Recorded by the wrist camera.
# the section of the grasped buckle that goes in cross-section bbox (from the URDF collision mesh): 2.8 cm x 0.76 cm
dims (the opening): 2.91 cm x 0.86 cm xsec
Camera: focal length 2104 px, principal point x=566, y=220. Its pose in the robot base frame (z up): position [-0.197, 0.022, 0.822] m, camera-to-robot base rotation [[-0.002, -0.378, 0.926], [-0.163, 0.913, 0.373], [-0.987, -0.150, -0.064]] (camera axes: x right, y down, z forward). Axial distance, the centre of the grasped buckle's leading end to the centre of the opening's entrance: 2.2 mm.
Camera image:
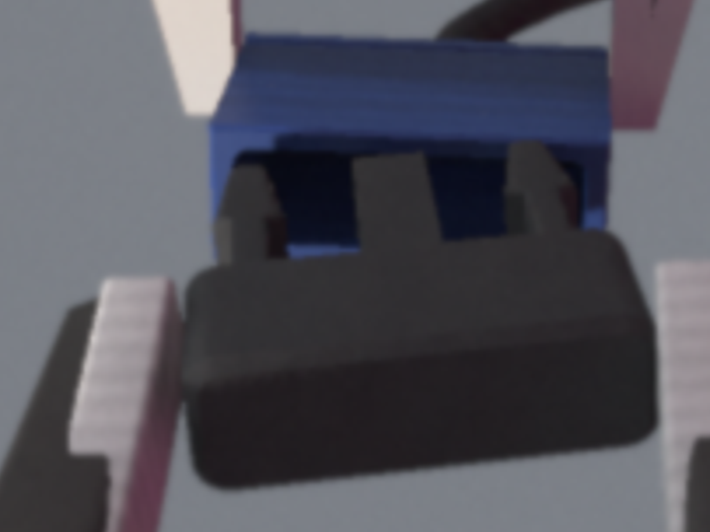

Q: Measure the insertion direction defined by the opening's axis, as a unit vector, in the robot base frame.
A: [1.00, -0.04, 0.00]
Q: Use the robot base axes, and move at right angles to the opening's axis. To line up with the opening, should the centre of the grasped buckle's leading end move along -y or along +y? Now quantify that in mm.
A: +y, 1.3 mm
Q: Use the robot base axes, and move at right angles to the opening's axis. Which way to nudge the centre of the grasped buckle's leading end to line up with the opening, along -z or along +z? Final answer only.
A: -z
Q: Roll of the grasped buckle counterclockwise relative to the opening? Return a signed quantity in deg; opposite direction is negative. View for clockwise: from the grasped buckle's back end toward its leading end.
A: +4
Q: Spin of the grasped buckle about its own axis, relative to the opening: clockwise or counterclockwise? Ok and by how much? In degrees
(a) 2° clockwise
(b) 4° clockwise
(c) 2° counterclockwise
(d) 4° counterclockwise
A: d
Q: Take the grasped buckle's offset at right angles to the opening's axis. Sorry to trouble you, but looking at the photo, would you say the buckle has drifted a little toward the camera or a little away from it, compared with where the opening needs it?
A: toward
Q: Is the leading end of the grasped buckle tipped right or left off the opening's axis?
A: left
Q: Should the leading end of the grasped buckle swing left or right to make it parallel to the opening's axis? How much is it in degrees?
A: right, 9°
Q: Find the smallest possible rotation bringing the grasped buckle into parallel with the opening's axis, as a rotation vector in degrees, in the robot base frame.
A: [0, 9, 0]
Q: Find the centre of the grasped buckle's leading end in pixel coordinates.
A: x=390, y=195
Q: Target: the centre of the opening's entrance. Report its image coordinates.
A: x=409, y=202
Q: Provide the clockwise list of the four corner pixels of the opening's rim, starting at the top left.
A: x=230, y=147, x=589, y=161, x=584, y=257, x=233, y=243
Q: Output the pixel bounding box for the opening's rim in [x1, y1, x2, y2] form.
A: [230, 147, 589, 257]
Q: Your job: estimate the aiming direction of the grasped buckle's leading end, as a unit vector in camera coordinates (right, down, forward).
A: [-0.15, -0.44, 0.89]
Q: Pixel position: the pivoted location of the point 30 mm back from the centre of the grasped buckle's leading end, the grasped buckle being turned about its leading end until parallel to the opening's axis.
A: x=356, y=375
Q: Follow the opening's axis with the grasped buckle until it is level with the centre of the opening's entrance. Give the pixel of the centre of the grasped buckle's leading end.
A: x=392, y=185
